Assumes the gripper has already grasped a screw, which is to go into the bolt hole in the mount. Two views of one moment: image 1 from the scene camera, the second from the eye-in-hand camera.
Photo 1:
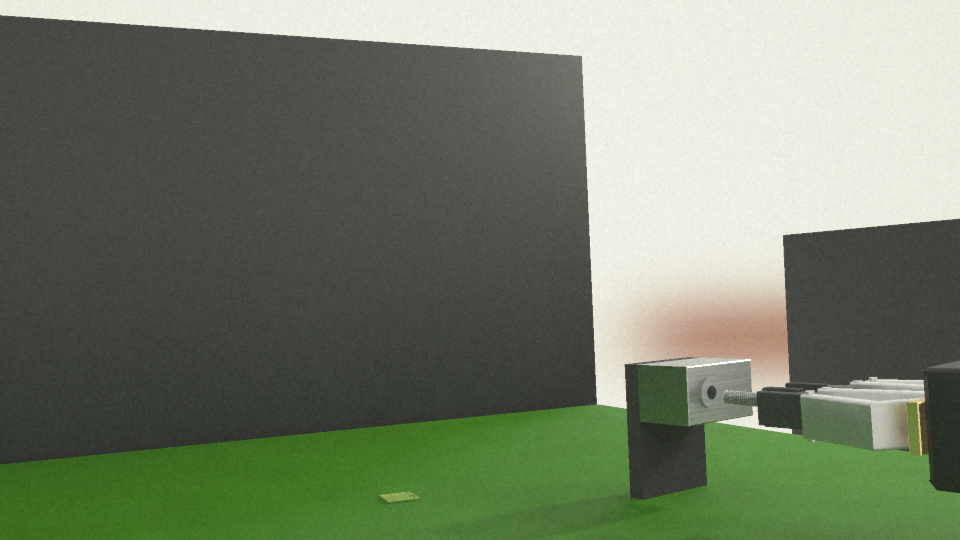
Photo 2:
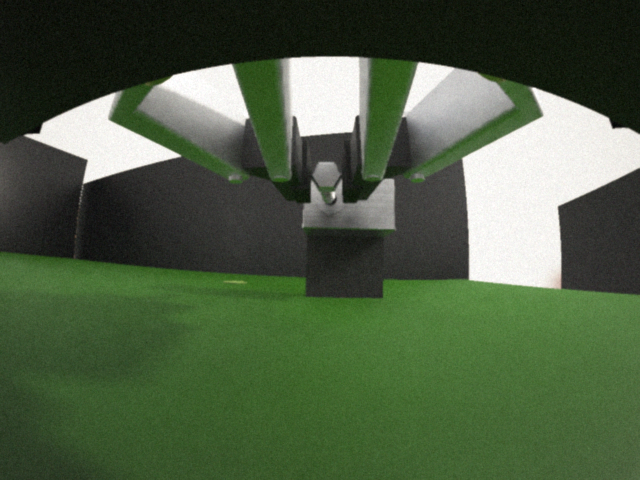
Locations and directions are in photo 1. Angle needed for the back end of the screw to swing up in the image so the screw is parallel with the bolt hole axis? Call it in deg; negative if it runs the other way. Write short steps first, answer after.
Leading end at (726, 396)
20 mm back along its center line: (755, 399)
If it were straight, that would be at (755, 398)
The difference has a component of 0.6 px down in the image
At about 1.78 px/mm, that's 0.6 / 1.78 = 0.3 mm
Its back end leans asin(0.3 / 20) = 1° that way, so its leading end points up in the image
=> +1
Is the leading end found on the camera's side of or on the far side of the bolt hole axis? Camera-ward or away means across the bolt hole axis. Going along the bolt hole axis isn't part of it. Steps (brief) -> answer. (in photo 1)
Photo 1: leading end at (726, 396), bolt hole at (711, 392)
Photo 2: leading end at (327, 197), bolt hole at (330, 199)
Let g be the gap along the axis, d the offset away from photo 1's camera, and s the offset downward in photo 1
s ≈ 2.0 mm
In photo 1 it looks 8.7 mm out along the axis: 0.78 g + 0.63 d = 8.7
In photo 2 it looks -1.5 mm across the axis (right is positive): 0.99 d - 0.13 s = -1.5
Solving: g = 12.2 mm, d = -1.3 mm
=> camera's side
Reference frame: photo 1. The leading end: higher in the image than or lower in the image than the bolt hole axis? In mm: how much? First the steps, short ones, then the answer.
Leading end at (726, 396), bolt hole at (711, 392)
Gap along the axis ≈ 12.2 mm
Pushed straight in, it lands at (710, 395)
Its miss has a component of 3.3 px down in the image
Scale that way ≈ 1.7 px/mm
Offset = 3.3 / 1.7 = 1.9 mm
=> 1.9 mm lower
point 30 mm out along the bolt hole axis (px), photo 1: (753, 395)
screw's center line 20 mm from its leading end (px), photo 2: (327, 187)
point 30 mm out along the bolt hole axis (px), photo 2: (330, 185)
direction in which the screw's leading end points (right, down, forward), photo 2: [0.04, 0.09, 1.00]
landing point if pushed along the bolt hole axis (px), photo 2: (327, 202)
